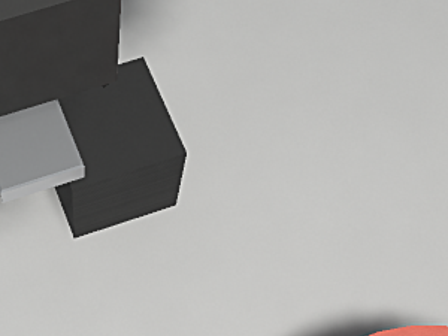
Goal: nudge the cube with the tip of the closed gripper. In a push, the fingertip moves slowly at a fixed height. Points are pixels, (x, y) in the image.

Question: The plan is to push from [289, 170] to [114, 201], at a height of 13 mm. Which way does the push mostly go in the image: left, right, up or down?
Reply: left

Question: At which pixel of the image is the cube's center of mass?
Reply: [107, 150]

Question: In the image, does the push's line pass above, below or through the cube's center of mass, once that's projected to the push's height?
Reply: Below it

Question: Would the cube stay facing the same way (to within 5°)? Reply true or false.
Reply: false
